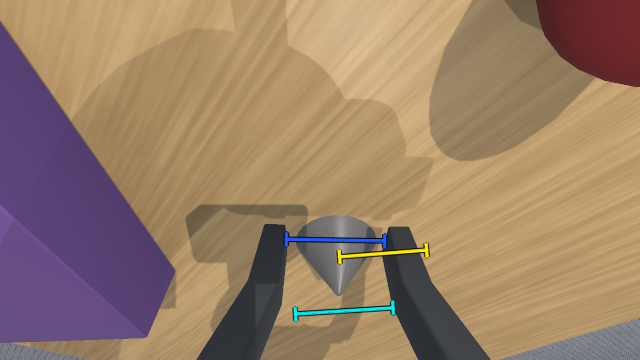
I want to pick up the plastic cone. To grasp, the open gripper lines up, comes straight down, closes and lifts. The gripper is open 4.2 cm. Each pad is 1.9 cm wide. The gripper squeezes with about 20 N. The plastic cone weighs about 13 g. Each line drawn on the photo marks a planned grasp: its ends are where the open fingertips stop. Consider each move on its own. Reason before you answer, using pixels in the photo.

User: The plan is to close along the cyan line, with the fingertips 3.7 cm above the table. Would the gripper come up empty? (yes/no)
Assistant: Open fingertips: [295, 314] and [393, 307]
Way in: clear.
Between the pads: nothing. They close 0.8 cm short of it.
Answer: yes

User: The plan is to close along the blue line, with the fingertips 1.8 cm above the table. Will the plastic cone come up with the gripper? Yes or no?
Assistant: Open fingertips: [286, 239] and [384, 240]
Way in: clear.
Between the pads: nothing. They close 0.6 cm to the side of it.
Answer: No
